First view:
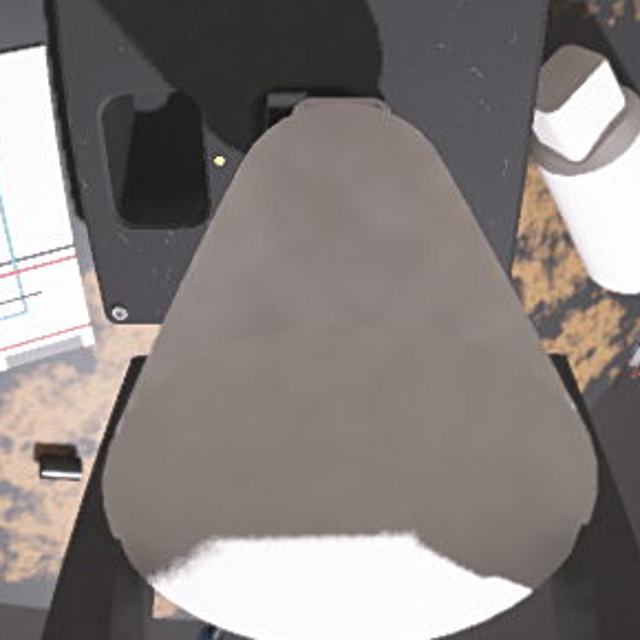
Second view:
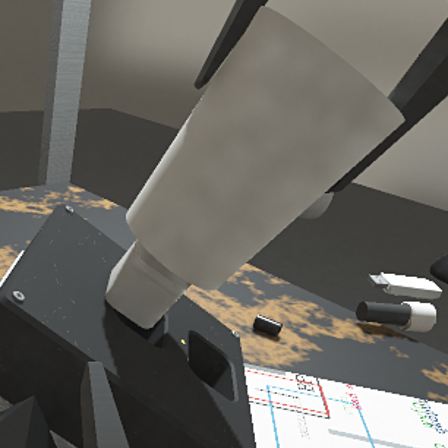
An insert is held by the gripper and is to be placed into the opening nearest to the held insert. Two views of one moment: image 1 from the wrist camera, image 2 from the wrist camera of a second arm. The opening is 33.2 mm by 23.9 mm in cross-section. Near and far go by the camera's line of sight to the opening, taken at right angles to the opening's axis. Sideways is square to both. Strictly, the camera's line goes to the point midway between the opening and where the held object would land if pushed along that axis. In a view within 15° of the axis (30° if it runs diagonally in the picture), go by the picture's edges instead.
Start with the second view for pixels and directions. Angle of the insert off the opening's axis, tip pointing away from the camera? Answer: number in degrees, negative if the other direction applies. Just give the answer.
-1
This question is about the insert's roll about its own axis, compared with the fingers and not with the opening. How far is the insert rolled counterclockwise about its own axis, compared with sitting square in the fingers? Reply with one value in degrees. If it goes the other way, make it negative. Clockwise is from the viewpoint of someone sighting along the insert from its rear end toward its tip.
0
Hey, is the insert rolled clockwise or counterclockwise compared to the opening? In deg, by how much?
0°
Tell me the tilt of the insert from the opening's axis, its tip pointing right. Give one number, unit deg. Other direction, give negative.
2
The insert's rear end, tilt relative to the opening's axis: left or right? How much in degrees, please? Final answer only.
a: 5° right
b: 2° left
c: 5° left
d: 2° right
b
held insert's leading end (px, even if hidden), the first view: x=341, y=160
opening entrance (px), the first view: x=308, y=158
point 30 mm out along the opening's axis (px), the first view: x=299, y=217
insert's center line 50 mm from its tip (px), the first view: x=343, y=282
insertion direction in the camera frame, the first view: [-0.08, -0.59, 0.80]
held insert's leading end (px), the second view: x=129, y=300
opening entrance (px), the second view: x=142, y=312
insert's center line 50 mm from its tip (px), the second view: x=217, y=197
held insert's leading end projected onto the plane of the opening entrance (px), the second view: x=127, y=301
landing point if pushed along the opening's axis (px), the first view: x=341, y=159
